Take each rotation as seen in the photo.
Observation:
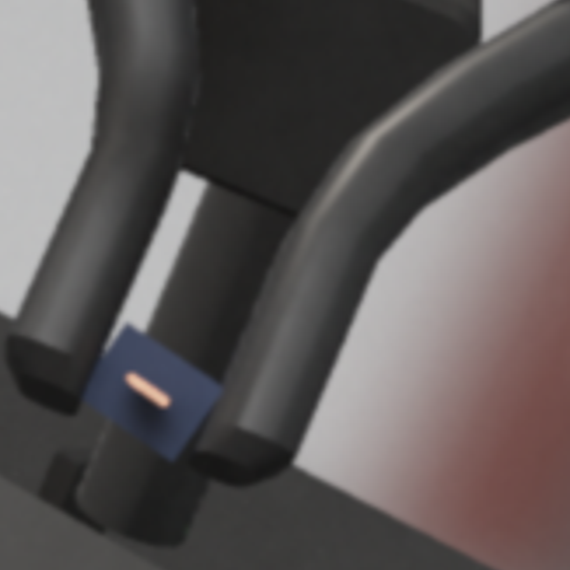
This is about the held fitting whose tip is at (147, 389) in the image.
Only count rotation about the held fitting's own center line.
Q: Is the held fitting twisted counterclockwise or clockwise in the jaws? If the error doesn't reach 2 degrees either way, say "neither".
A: clockwise
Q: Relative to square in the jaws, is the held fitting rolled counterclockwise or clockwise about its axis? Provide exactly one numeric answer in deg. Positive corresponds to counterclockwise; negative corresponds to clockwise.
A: -11
